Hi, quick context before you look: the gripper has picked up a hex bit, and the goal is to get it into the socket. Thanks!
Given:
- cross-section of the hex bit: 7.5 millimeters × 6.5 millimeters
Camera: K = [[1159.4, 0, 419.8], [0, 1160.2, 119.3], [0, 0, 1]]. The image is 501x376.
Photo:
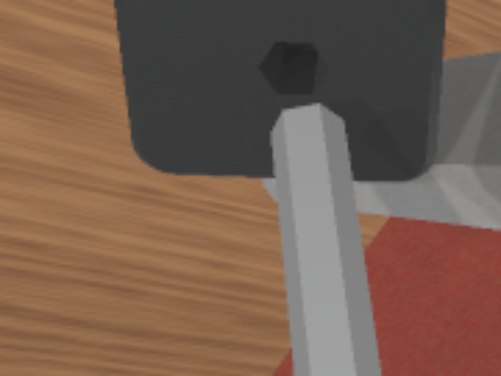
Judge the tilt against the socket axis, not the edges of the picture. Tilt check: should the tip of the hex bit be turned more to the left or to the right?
right
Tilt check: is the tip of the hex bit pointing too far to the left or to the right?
left
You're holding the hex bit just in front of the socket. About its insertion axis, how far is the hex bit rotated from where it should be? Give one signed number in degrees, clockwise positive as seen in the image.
-10.4°
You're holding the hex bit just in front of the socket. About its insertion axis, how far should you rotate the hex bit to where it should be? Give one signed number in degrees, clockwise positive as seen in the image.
+10.4°
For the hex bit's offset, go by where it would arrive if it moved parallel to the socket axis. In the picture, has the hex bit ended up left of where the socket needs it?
No
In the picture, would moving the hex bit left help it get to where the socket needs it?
Yes
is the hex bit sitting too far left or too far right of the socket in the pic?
too far right
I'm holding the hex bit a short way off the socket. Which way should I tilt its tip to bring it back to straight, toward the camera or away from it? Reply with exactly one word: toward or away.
away
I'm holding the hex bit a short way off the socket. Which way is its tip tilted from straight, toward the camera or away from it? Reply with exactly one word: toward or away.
toward
